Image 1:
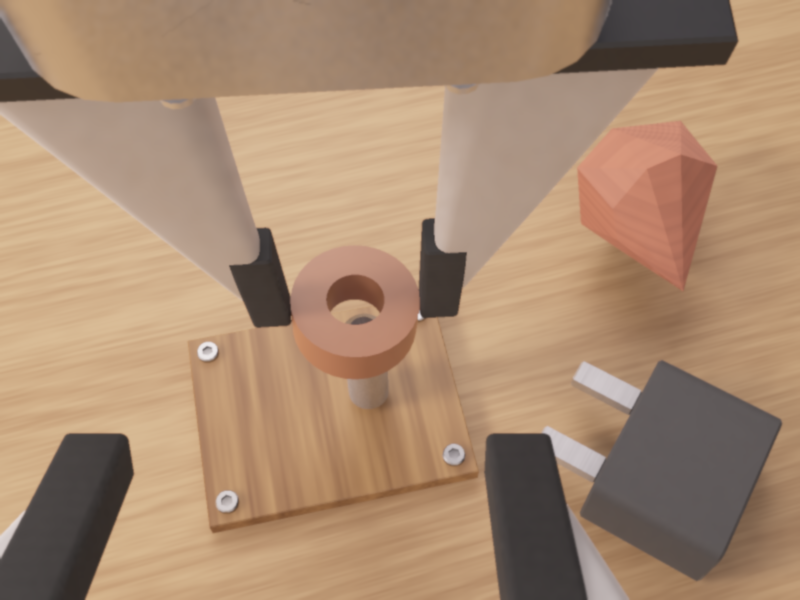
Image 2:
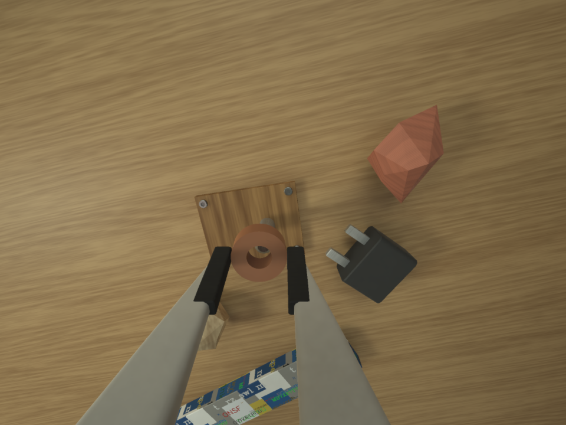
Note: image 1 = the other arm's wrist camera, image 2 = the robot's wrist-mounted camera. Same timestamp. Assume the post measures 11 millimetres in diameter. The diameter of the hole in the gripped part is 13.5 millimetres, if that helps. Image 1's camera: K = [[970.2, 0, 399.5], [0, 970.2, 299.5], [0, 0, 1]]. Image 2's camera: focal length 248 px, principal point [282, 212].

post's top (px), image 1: [363, 329]
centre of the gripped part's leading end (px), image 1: [354, 324]
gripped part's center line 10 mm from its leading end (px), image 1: [355, 303]
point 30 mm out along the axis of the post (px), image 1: [357, 263]
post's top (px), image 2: [263, 246]
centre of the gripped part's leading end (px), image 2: [259, 247]
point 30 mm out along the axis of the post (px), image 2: [258, 274]
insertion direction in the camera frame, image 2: [0.00, -0.31, 0.95]
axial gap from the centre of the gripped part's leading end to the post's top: 2.2 mm
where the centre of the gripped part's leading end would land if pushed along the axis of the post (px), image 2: [260, 246]
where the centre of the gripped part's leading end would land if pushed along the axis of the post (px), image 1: [355, 328]

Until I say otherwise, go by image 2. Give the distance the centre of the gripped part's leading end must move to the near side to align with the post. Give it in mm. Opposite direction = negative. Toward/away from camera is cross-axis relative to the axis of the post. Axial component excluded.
0.0

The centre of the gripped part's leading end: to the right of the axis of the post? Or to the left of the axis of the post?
left

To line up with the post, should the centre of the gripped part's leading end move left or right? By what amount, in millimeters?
right, 2.0 mm

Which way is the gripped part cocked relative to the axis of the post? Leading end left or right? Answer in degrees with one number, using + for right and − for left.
-3

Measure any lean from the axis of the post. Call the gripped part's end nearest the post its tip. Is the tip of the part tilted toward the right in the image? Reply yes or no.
no

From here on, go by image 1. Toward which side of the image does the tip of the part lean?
Left
